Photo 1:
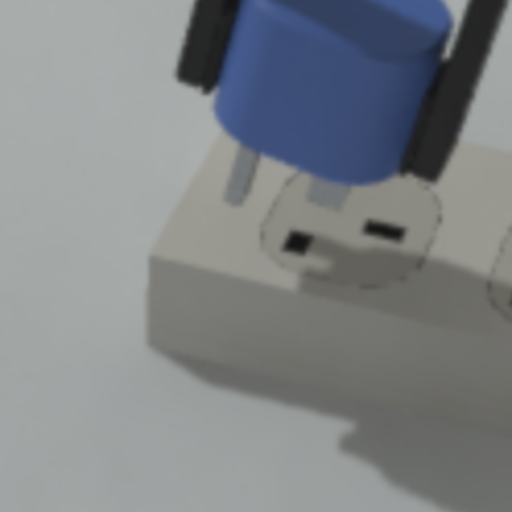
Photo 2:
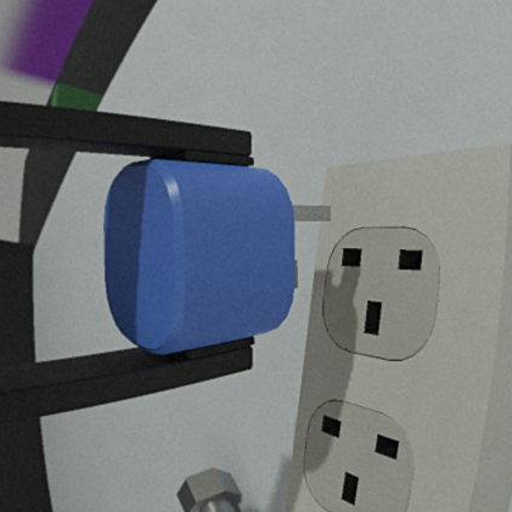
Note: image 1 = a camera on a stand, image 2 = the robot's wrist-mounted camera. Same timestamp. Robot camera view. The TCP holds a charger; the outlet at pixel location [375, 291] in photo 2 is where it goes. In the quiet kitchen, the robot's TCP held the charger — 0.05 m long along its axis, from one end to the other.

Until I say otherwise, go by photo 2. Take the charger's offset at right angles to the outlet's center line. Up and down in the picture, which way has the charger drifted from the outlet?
Up
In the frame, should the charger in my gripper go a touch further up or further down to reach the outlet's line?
down
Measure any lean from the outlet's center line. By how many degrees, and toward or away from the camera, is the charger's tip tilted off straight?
6 degrees, away from the camera.
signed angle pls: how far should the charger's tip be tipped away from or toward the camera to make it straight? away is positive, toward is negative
-6°
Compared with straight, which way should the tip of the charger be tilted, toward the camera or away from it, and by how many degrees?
Toward the camera, 6°
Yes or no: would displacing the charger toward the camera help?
Yes
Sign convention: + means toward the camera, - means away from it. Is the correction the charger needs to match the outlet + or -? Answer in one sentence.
The correction is +.
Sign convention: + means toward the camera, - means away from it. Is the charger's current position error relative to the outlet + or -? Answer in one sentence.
The error is -.
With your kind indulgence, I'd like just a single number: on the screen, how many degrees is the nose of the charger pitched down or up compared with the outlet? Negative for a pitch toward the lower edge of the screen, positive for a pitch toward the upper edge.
+10°
